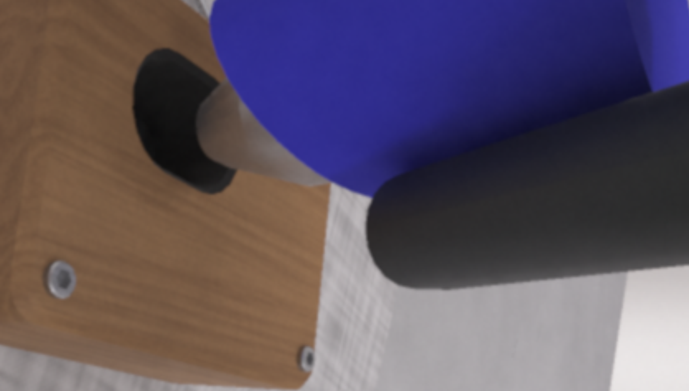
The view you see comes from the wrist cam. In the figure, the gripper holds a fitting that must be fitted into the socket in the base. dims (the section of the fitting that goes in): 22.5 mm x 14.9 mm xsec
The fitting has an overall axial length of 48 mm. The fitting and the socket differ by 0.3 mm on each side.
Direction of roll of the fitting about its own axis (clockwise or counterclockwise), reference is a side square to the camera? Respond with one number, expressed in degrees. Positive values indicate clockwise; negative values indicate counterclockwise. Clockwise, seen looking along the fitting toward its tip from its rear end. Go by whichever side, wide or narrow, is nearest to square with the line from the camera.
24

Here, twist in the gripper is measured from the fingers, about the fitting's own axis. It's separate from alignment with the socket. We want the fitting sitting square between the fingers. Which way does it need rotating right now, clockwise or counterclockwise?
It needs rotating counterclockwise, by 5°.

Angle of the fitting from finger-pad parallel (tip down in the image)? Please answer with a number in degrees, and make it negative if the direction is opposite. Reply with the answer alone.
0

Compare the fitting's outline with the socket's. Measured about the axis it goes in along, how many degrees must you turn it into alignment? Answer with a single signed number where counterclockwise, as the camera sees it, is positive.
-4 degrees

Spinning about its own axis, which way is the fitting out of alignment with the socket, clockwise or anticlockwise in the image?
It's out anticlockwise.

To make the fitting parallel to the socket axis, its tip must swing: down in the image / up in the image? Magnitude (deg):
up, 1°

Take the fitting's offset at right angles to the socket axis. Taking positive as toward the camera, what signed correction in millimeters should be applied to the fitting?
-2.5 mm

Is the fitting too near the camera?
Yes

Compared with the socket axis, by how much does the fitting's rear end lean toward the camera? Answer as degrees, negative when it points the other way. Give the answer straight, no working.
-1
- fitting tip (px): [222, 134]
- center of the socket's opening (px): [191, 124]
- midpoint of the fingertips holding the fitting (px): [430, 87]
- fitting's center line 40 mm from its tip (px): [562, 51]
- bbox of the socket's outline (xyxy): [137, 55, 237, 187]
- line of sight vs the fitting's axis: 57°
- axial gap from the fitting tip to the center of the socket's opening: 6.7 mm
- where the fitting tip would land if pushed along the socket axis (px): [183, 143]
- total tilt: 2°
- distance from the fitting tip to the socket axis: 3.5 mm
